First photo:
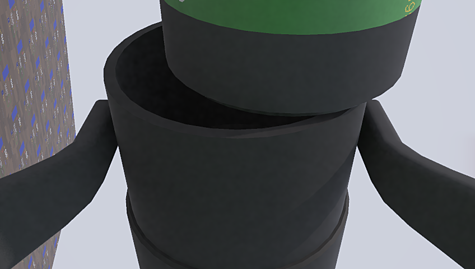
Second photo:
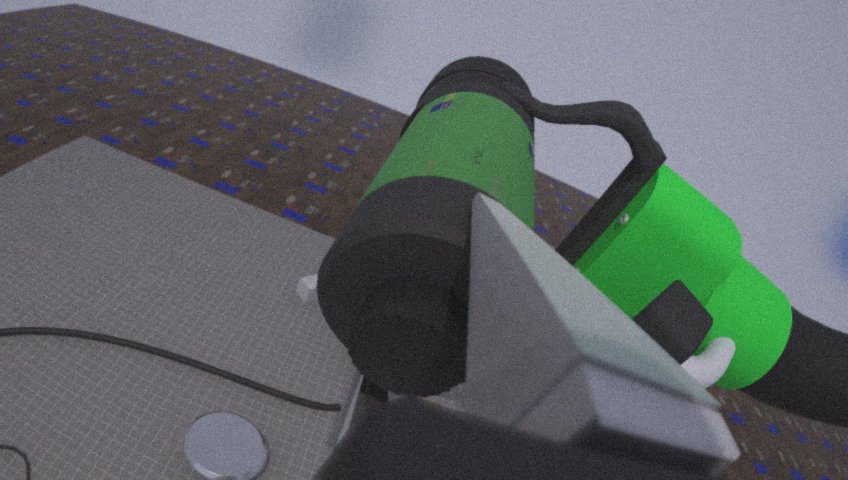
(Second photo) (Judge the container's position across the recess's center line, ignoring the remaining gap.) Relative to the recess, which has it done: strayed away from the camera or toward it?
toward
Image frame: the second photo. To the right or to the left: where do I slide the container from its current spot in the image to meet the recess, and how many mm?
To the left, 2 mm
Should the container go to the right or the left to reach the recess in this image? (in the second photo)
The left
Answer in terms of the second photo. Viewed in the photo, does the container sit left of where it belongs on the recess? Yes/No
No
